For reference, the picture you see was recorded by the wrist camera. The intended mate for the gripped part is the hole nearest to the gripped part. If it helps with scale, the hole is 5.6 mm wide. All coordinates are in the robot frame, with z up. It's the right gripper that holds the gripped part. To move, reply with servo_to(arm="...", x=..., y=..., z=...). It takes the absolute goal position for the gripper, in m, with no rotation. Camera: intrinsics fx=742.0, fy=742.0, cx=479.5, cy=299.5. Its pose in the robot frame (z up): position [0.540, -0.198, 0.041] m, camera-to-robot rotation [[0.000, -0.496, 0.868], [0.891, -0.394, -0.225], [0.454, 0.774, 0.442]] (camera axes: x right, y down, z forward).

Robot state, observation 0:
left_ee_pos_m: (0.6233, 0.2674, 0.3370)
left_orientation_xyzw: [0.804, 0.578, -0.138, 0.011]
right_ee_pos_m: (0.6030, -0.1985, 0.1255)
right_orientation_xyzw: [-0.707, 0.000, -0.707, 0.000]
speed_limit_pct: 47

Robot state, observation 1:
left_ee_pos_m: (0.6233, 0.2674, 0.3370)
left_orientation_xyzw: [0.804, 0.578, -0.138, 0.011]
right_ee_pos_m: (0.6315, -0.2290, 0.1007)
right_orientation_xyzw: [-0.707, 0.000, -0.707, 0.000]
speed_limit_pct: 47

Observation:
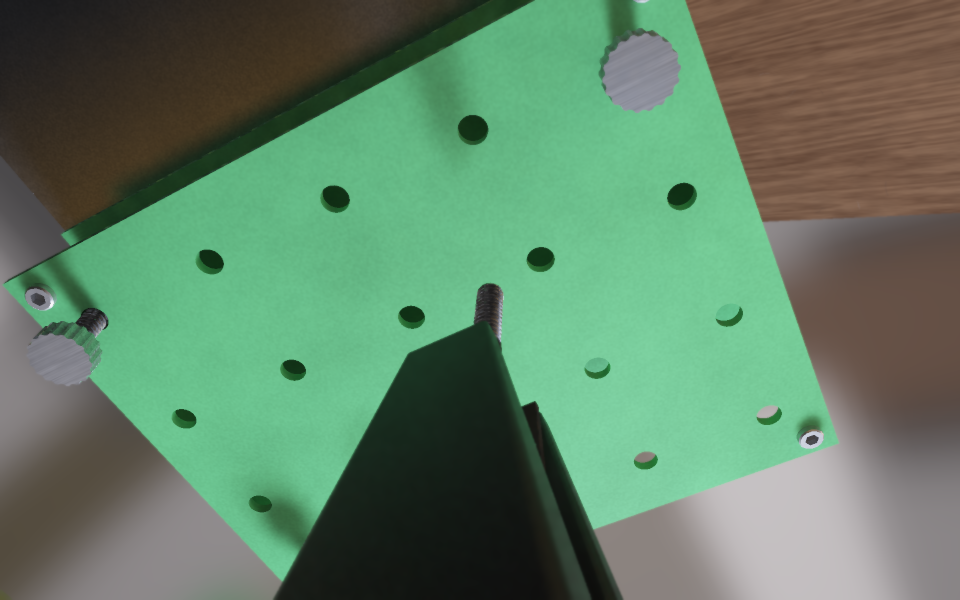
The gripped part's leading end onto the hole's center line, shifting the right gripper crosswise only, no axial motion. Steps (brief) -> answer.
Now at (0.6315, -0.2290, 0.1007)
Move by (0.0000, 0.0092, 0.0042)
x: 0.6315 + 0.0000 = 0.6315
y: -0.2290 + 0.0092 = -0.2198
z: 0.1007 + 0.0042 = 0.1049
So: servo_to(arm="right", x=0.6315, y=-0.2198, z=0.1049)

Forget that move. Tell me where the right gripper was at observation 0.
(0.6030, -0.1985, 0.1255)

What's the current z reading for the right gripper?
0.1007

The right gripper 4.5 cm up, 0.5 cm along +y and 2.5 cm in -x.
servo_to(arm="right", x=0.6065, y=-0.2240, z=0.1457)
